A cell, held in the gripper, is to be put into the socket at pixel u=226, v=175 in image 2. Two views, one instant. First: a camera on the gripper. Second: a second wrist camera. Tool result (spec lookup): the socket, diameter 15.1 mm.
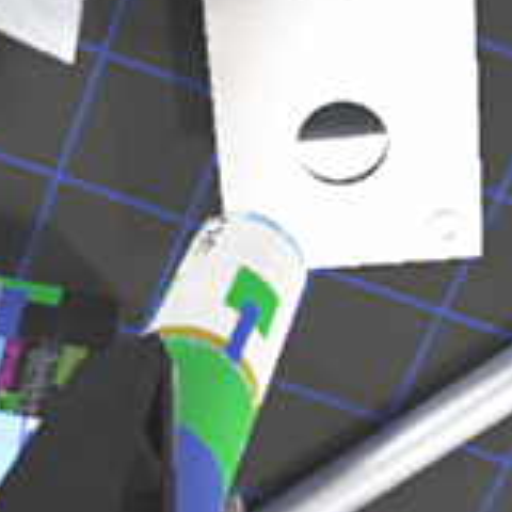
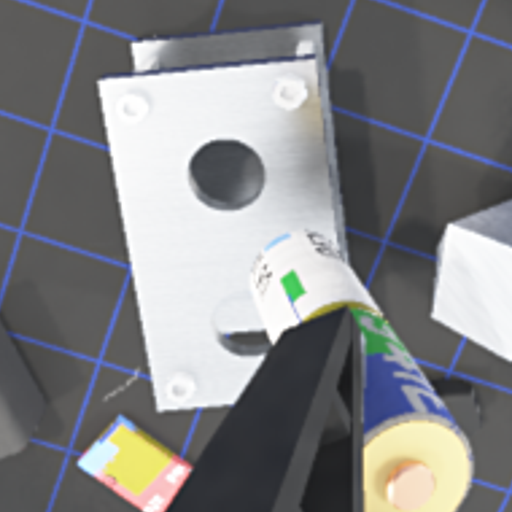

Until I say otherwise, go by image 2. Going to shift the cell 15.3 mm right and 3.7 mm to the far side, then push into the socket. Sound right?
No. That move goes the wrong way. Swing the cell's rear end 15° left and 8° to the far side, pivoting on its leading end. Shift the cell 15.3 mm left and 3.7 mm to the far side. Then guide it straight in.
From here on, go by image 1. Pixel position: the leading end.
[250, 259]
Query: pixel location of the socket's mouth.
[342, 143]
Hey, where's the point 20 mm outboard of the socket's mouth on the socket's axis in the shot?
[358, 199]
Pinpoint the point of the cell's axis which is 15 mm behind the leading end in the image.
[217, 330]
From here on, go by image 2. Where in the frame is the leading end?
[297, 274]
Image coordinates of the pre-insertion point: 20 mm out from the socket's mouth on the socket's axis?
[210, 222]
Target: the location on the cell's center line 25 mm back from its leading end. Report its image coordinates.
[341, 357]
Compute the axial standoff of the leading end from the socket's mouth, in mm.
37.7
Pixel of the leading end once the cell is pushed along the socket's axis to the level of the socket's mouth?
[308, 174]
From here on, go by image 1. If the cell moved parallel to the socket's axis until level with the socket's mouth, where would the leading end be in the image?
[242, 142]
